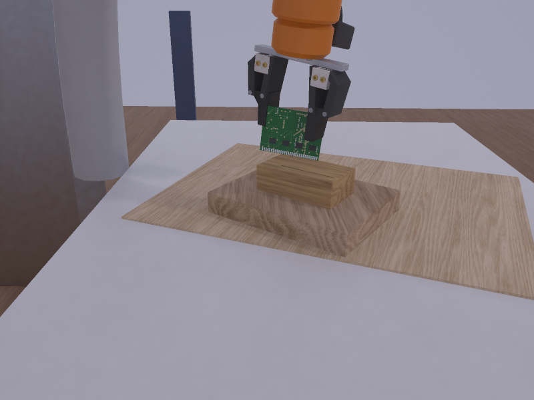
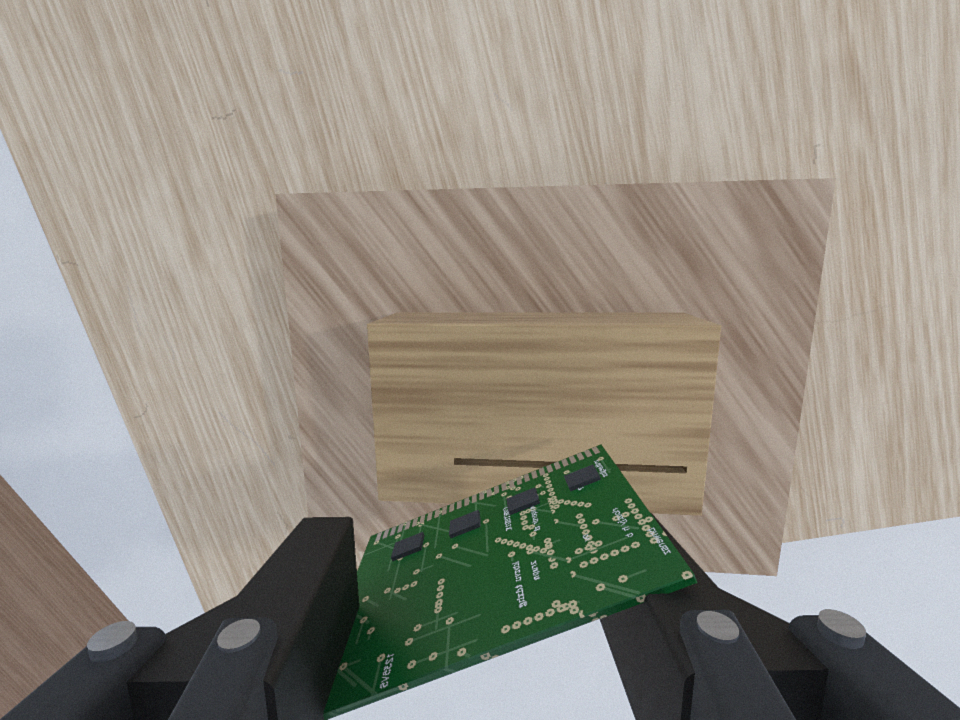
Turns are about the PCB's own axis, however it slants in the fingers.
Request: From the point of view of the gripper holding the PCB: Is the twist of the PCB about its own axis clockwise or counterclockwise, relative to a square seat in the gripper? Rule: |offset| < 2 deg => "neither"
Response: counterclockwise
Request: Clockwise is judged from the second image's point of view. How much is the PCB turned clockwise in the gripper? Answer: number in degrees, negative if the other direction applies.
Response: -23
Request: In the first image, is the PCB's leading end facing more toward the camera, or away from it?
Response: away
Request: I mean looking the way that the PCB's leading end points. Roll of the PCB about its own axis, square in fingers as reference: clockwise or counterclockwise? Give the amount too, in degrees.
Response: counterclockwise, 23 deg
